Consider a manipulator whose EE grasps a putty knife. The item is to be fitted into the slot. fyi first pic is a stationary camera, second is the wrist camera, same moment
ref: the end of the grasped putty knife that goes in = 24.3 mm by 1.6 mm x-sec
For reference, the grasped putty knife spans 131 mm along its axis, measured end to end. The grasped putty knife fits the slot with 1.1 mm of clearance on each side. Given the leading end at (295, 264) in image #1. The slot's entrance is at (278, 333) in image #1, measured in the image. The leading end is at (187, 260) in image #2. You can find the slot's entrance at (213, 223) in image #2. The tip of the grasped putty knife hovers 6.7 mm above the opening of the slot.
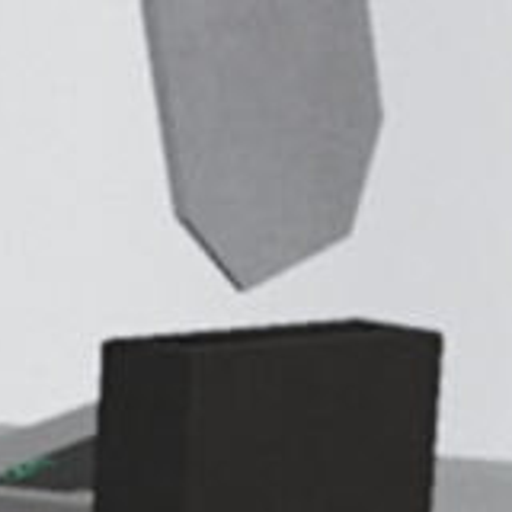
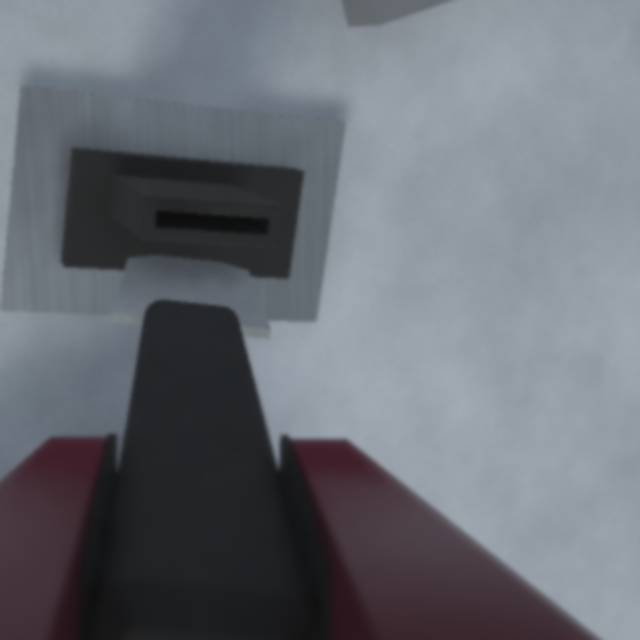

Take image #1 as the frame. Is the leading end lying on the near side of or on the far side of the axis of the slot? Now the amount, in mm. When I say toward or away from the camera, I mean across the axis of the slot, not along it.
near side, 10.3 mm

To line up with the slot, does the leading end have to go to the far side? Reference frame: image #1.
yes

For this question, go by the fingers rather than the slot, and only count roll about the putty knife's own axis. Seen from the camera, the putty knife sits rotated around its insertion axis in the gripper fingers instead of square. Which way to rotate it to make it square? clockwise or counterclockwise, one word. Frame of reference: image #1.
counterclockwise

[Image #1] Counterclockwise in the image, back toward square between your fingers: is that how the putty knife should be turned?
Yes

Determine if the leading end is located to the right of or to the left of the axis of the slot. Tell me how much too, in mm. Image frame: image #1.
right, 1.0 mm

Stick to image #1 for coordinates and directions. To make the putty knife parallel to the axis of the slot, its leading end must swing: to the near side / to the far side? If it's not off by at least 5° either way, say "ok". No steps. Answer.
near side

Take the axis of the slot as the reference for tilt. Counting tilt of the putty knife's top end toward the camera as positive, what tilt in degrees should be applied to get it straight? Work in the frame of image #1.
-13°

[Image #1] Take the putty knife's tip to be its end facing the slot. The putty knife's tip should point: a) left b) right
a

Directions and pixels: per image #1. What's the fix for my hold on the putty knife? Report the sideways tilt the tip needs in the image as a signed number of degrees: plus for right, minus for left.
-11°
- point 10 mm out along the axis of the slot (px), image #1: (285, 209)
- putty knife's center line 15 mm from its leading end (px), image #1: (268, 78)
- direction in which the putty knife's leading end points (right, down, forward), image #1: [0.14, 0.88, 0.46]
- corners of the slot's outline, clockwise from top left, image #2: (157, 210), (270, 218), (267, 235), (155, 227)
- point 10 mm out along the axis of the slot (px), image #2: (229, 231)
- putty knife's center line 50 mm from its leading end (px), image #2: (190, 322)
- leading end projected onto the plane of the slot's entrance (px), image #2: (178, 253)
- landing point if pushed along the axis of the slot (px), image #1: (289, 350)

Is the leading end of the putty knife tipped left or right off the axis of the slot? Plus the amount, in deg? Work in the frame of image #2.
right, 17°

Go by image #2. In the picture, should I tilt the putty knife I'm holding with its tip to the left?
Yes

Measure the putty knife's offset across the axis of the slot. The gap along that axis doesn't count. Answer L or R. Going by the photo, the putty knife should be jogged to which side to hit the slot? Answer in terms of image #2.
R

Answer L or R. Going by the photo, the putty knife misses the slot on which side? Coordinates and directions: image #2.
L
